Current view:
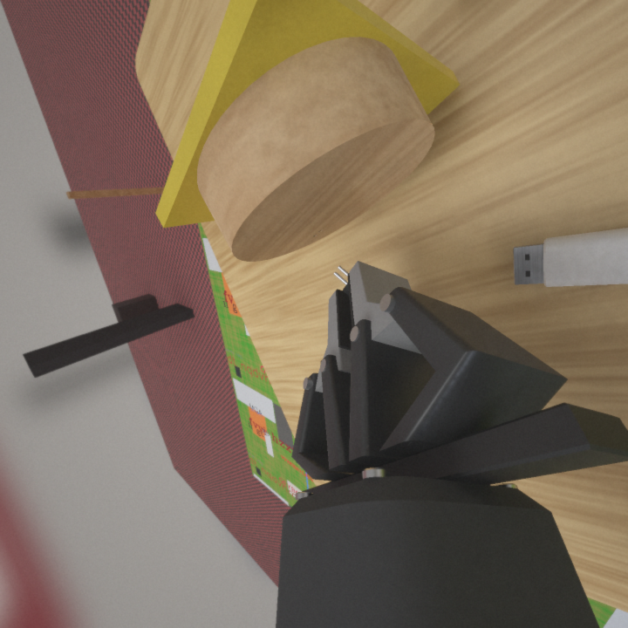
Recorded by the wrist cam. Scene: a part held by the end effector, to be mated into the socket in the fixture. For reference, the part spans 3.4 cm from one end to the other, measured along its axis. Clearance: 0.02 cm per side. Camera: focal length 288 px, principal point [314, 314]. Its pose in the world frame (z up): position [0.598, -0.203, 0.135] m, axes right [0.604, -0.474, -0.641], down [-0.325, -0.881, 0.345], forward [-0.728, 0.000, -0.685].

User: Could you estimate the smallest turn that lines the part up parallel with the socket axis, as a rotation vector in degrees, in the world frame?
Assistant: [-10, 0, -18]
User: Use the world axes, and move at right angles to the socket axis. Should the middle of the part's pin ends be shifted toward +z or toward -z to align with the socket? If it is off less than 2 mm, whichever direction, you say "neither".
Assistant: -z
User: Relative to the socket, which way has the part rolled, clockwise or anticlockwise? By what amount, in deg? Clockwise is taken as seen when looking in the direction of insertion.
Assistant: Hard to tell from this view: probably between 18° clockwise and 20° anticlockwise. A closer look or another angle would help.
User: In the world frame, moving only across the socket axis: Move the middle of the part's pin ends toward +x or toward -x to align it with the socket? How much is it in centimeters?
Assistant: -x, 0.2 cm
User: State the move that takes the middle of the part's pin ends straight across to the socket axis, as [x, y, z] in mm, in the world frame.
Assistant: [-1.7, 0.0, -2.6]
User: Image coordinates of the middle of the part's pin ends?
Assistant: [336, 269]
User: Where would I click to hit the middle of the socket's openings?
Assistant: [317, 233]
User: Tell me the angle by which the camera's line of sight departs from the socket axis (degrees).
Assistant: 77°
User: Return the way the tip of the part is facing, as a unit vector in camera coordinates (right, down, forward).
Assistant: [-0.73, -0.67, 0.11]
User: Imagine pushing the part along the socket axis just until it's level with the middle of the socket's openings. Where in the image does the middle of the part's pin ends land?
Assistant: [316, 232]
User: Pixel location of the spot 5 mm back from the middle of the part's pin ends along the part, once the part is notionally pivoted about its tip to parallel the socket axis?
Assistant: [342, 281]
